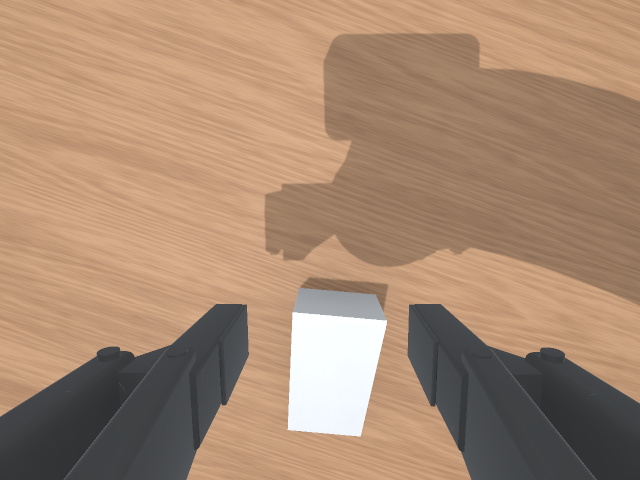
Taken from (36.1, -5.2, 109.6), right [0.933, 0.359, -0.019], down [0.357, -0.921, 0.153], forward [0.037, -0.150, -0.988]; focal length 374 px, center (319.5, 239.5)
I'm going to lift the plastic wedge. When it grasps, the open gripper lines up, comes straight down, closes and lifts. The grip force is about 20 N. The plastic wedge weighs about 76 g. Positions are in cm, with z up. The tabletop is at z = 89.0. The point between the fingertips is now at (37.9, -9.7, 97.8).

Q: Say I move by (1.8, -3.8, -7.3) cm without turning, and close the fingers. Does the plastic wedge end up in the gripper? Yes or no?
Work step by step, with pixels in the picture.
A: Open fingertips: (284, 351) and (382, 351)
Their height above the table: 1.4 cm
Way in: clear.
The fingers overlap it by 1.9 cm from their tips.
Width at the pads: 4.5 cm
Once gripped, the pads press on it about 5° from head-on.
Weight: about 76 g
Center of mass: (332, 353), 0.2 cm horizontally from the middle of where it's gripped
The pads can hold that.
Answer: Yes

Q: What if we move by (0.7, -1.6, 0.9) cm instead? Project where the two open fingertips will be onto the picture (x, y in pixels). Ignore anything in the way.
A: (247, 395) and (416, 396)

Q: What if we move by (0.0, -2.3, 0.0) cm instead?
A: (225, 389) and (381, 390)

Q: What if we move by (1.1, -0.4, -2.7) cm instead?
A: (284, 321) and (415, 321)

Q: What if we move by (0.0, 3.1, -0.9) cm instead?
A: (283, 238) and (438, 238)

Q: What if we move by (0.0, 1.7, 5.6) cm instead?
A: (213, 368) and (513, 369)

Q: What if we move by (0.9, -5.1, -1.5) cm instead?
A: (235, 436) and (370, 437)

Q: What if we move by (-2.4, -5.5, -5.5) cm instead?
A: (189, 366) and (295, 367)

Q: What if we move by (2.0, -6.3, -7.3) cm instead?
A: (272, 393) and (368, 393)
